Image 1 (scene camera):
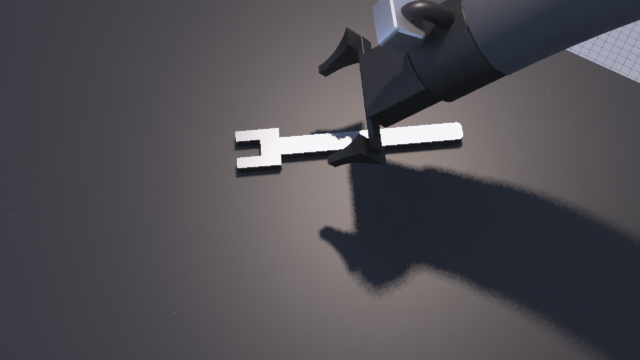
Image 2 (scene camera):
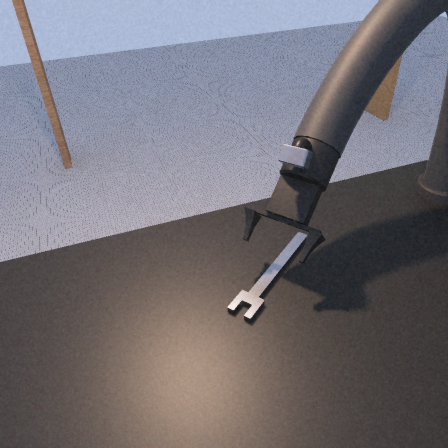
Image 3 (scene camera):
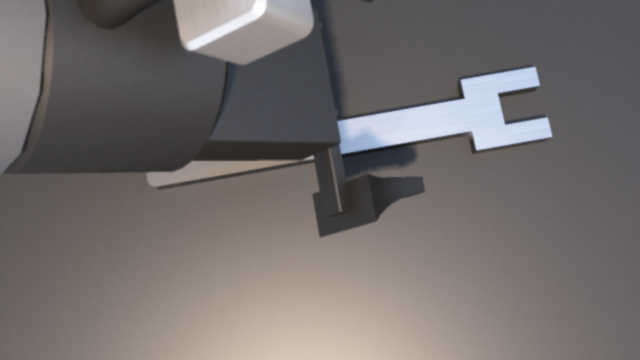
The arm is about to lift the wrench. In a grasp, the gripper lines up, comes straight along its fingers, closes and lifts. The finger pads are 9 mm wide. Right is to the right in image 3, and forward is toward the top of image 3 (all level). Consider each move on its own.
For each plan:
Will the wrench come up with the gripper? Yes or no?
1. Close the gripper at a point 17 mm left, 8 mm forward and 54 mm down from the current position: Yes
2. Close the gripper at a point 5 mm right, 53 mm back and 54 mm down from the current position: No
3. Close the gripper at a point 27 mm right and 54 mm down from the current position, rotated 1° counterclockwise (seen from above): Yes
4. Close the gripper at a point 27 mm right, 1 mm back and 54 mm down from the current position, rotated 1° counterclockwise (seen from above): Yes
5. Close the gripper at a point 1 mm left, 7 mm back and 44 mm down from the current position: No
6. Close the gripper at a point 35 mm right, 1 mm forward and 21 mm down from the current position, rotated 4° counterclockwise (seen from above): No
